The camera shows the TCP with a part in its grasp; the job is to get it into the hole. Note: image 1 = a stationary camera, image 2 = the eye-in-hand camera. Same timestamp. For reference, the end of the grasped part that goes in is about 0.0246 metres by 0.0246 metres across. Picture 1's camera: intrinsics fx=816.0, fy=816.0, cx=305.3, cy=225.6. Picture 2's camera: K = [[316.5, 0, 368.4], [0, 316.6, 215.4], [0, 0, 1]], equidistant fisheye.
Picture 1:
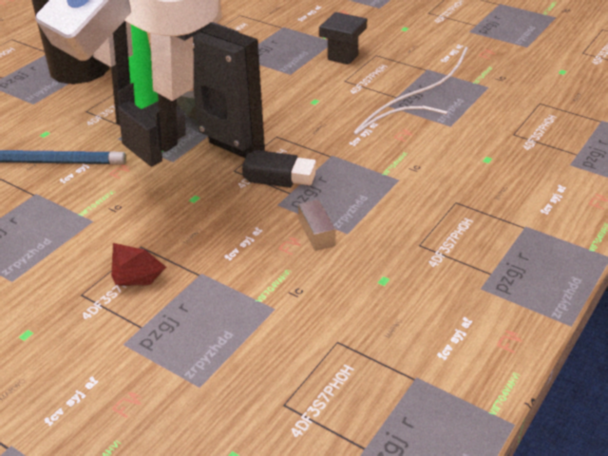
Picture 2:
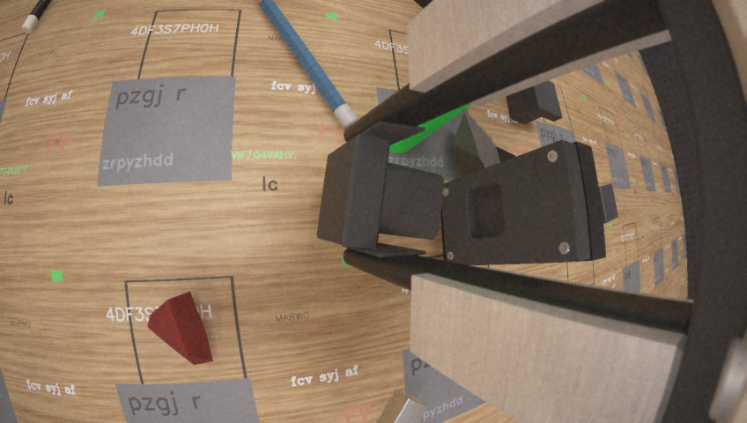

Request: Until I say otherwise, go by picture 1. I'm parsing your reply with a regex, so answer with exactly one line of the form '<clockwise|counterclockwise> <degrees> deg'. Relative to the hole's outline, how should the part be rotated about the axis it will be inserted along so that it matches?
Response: counterclockwise 8 deg
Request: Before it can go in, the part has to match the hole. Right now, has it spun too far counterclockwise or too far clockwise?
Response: clockwise
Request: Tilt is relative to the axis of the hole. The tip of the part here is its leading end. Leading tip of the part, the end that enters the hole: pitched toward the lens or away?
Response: Toward the lens
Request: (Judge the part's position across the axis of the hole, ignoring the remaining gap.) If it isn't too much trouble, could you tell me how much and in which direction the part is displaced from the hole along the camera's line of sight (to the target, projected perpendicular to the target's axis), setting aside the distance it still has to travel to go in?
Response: 6 mm toward the camera
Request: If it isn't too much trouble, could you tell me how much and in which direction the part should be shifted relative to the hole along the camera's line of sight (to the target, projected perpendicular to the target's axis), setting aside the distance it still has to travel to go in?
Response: 6 mm away from the camera
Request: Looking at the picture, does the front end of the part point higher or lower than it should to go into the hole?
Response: lower
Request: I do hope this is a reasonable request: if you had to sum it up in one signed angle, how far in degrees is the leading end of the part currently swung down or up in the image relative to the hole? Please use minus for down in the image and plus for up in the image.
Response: -5°
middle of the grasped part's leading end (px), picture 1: [174, 117]
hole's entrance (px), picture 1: [214, 103]
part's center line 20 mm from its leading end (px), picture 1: [152, 127]
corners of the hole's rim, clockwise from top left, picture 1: [200, 84], [225, 93], [227, 122], [203, 112]
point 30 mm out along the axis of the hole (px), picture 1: [187, 120]
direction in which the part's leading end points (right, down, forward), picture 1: [0.70, -0.47, 0.54]
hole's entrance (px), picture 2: [484, 211]
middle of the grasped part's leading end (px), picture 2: [423, 207]
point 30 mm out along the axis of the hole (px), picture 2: [435, 211]
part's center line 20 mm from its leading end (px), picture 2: [377, 199]
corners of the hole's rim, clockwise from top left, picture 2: [465, 191], [499, 181], [504, 235], [469, 239]
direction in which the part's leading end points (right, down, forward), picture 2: [0.91, 0.14, 0.38]
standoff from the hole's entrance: 42 mm
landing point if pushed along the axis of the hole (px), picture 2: [497, 208]
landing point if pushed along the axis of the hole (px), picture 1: [212, 92]
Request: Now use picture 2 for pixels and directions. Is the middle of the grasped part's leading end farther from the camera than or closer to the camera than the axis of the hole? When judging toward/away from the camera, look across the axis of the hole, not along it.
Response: closer
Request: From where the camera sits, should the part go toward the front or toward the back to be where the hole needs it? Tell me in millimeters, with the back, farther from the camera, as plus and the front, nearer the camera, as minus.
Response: +10 mm
